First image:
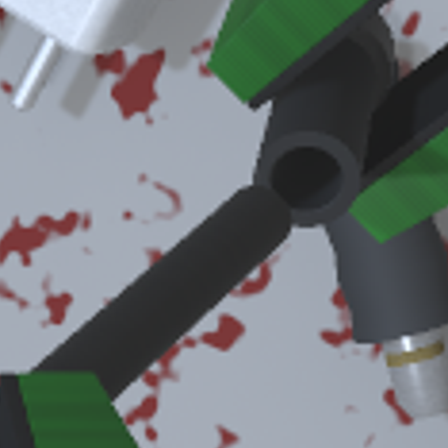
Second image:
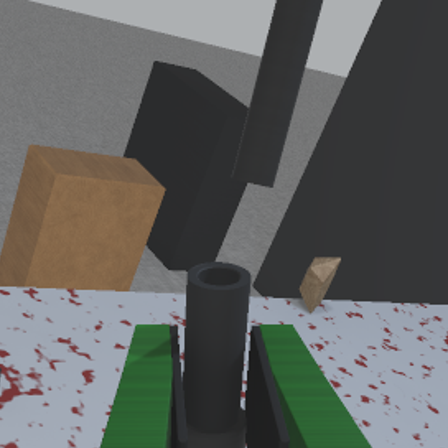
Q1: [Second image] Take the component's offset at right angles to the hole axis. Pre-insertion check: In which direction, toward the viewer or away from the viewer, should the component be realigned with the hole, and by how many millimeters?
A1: Toward the viewer, 1 mm

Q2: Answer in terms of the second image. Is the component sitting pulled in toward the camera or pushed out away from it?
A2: Pushed out away from the camera, 1 mm.

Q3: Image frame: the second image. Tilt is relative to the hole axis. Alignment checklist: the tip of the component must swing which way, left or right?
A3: right

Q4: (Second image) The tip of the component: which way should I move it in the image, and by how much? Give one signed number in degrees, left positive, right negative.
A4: -11°

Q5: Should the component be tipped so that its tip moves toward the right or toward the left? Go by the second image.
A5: Its tip should move toward the right.

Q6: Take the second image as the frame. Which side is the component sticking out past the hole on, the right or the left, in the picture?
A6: right

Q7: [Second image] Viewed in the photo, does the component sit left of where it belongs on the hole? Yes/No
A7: No

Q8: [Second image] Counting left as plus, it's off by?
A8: -4 mm

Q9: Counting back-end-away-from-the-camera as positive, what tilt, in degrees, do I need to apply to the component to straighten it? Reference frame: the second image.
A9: -17 degrees
